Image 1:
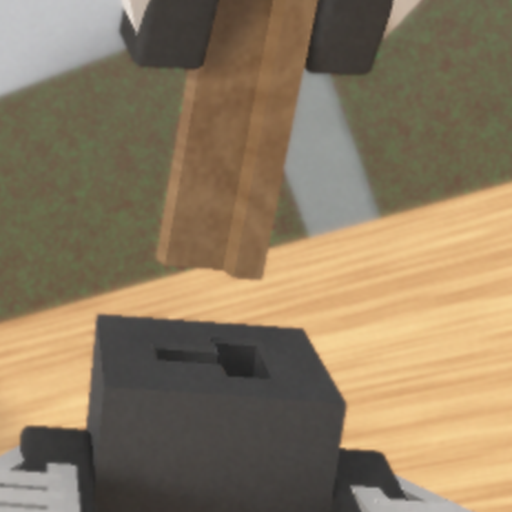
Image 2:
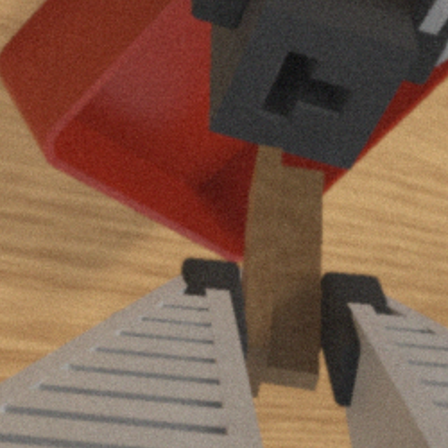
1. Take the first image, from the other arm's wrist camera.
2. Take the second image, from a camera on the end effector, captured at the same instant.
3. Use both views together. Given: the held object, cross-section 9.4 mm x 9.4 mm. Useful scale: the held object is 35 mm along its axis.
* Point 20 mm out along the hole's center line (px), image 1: [236, 153]
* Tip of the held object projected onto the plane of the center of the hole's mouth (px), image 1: [196, 323]
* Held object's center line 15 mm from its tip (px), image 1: [229, 121]
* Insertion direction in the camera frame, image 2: [0.07, -0.65, 0.75]
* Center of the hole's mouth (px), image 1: [211, 355]
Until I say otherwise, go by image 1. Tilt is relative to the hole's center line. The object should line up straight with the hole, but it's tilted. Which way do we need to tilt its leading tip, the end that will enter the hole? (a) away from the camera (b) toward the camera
a
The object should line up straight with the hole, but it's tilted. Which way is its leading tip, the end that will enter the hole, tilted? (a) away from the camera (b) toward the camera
b
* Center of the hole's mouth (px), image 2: [309, 93]
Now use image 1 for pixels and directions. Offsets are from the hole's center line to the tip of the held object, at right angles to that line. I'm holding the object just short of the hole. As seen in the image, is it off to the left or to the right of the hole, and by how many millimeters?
To the left, 1.9 mm
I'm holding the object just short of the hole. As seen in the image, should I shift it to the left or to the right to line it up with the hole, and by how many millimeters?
To the right, 1.9 mm
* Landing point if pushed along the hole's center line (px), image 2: [285, 146]
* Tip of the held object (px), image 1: [203, 265]
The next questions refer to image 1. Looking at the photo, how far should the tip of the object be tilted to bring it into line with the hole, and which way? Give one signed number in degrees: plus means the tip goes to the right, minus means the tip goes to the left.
3°
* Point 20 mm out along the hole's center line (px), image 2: [319, 189]
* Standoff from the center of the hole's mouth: 6.3 mm
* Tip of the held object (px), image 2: [287, 175]
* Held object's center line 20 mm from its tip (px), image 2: [281, 281]
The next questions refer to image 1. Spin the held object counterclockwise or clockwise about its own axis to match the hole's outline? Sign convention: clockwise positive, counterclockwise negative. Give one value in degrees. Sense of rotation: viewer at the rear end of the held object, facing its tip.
13
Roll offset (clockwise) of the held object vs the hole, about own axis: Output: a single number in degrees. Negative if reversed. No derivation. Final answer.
-13
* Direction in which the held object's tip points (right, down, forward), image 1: [-0.12, 0.95, 0.30]
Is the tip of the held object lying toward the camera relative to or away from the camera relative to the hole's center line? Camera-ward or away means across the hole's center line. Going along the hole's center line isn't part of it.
Away
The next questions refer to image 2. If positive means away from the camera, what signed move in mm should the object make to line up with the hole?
-9.1 mm
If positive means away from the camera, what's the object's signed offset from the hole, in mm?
+9.1 mm
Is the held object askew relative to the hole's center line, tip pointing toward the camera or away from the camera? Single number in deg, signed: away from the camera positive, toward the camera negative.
-1
